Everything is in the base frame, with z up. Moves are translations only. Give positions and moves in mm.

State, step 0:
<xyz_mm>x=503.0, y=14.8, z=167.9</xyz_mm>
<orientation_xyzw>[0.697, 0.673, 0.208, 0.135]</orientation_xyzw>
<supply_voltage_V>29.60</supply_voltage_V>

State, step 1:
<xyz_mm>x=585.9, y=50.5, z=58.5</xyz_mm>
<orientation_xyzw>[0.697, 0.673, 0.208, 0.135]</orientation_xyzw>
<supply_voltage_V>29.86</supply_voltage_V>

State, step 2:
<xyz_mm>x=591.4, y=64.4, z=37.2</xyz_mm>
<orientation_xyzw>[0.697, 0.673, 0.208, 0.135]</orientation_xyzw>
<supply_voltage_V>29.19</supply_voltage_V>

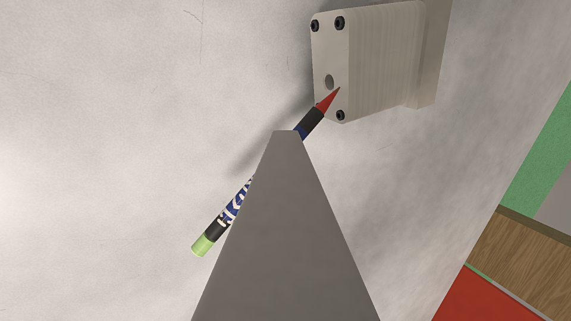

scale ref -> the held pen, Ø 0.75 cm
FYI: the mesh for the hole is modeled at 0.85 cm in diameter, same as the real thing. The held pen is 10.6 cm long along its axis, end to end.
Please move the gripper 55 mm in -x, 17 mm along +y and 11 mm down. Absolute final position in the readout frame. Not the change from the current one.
x=536.4, y=81.4, z=26.2
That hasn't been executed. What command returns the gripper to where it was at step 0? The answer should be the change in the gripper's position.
x=-88.4, y=-49.6, z=130.7
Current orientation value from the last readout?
[0.697, 0.673, 0.208, 0.135]
